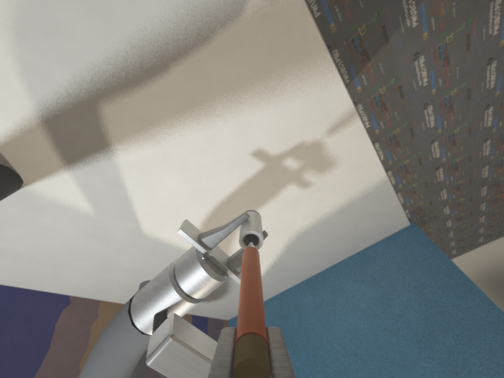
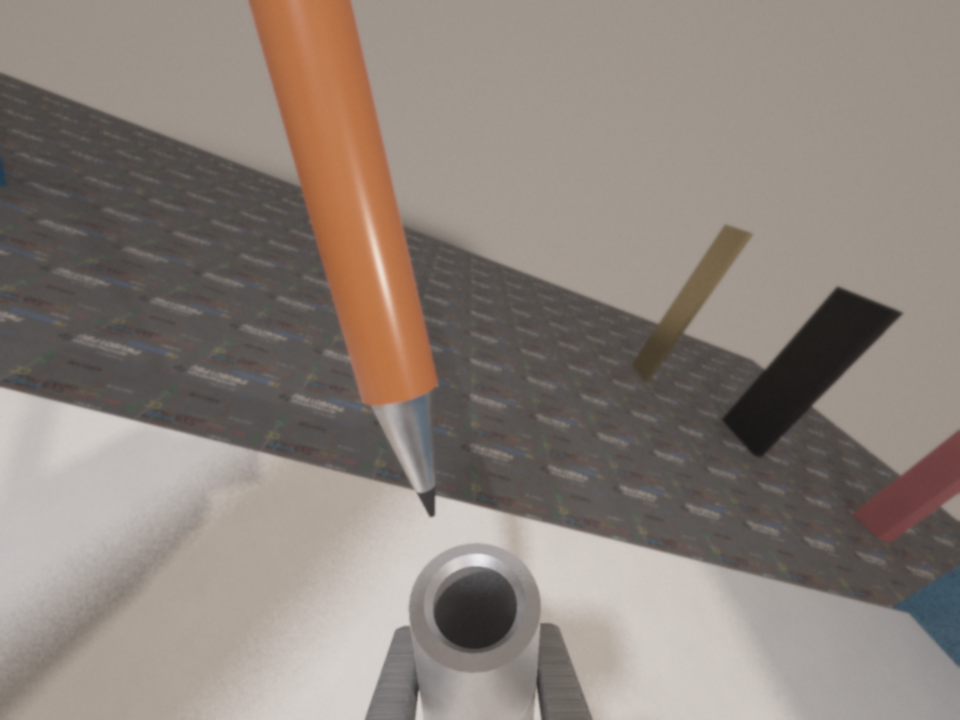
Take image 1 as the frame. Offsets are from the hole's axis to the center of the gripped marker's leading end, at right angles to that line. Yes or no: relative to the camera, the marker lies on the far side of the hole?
No

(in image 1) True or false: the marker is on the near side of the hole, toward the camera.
True

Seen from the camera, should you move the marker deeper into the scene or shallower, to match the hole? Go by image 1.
Deeper

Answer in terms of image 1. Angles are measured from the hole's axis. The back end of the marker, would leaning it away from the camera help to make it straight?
Yes

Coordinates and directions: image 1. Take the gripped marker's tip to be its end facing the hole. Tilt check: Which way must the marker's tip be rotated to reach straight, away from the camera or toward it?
The tip must be rotated 12° toward the camera.

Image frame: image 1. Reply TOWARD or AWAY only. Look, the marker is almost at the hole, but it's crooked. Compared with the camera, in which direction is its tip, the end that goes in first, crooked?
AWAY
